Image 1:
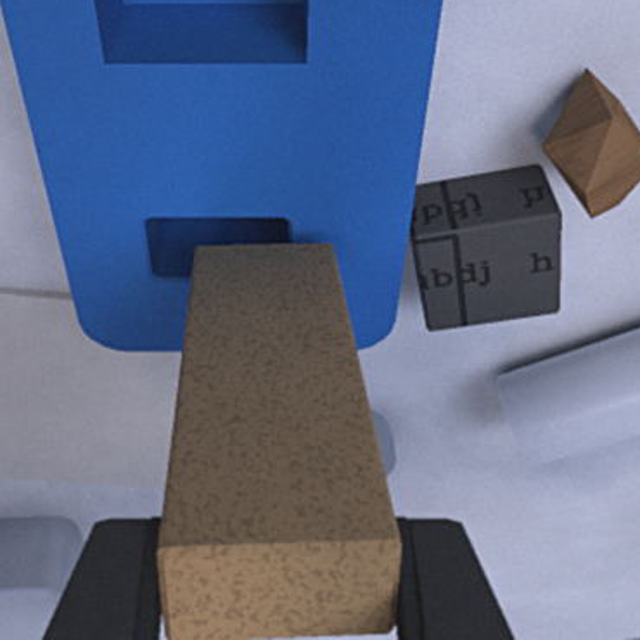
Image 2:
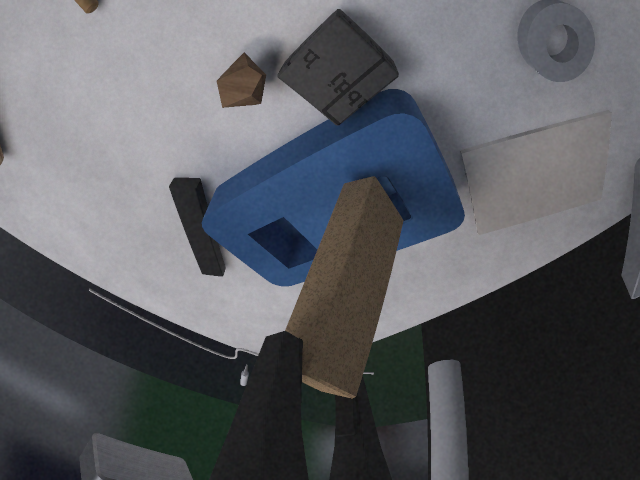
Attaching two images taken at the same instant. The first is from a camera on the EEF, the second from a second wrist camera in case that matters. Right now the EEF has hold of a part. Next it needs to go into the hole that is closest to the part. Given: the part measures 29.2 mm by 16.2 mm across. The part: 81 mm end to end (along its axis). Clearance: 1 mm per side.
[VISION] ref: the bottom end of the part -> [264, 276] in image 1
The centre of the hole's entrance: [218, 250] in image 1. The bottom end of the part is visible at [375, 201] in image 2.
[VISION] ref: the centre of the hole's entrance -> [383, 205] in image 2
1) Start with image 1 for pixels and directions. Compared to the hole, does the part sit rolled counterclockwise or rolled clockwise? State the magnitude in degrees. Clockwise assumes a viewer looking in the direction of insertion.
0°
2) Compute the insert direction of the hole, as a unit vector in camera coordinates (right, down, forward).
[0.00, -0.66, 0.75]
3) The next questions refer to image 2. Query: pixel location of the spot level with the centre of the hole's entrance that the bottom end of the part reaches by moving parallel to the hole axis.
[374, 190]
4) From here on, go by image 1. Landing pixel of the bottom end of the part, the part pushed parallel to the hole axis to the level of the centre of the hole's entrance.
[264, 253]
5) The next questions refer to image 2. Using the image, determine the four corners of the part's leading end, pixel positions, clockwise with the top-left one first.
[346, 183], [374, 176], [402, 219], [375, 223]
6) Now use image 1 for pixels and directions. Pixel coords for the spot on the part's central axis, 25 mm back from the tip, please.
[267, 341]
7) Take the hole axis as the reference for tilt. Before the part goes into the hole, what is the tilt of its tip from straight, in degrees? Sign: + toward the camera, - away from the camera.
-16°
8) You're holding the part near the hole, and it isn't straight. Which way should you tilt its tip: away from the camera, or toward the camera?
toward
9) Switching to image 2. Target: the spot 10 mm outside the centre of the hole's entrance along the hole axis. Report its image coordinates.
[384, 220]
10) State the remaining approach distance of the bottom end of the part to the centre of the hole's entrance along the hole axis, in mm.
7 mm
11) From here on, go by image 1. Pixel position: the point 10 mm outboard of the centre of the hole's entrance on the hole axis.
[215, 283]
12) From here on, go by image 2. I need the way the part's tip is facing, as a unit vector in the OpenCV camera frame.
[0.32, -0.80, 0.51]
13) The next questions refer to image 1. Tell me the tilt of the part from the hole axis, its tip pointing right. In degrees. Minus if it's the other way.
-1
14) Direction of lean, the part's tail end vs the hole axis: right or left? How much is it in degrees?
1° right
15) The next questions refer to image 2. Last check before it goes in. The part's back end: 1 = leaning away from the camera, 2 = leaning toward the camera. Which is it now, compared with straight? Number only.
1
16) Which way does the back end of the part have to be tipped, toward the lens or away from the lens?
Toward the lens
